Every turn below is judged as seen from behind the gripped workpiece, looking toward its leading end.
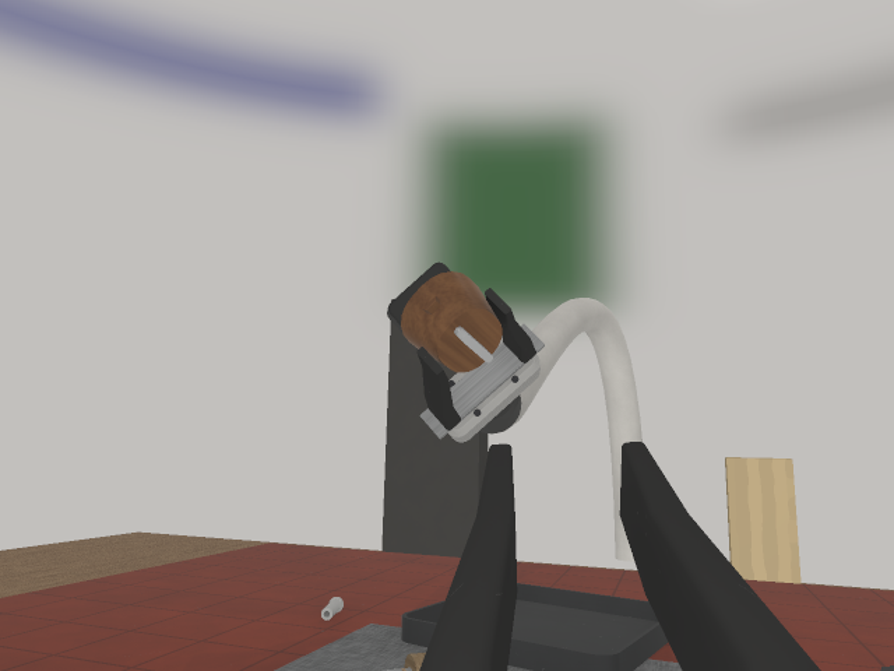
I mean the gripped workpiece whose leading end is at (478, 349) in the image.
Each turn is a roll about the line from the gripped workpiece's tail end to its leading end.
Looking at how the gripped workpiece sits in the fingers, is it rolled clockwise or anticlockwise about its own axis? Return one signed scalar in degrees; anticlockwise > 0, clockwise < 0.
-10
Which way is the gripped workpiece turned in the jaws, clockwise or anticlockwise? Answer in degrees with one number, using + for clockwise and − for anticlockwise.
10
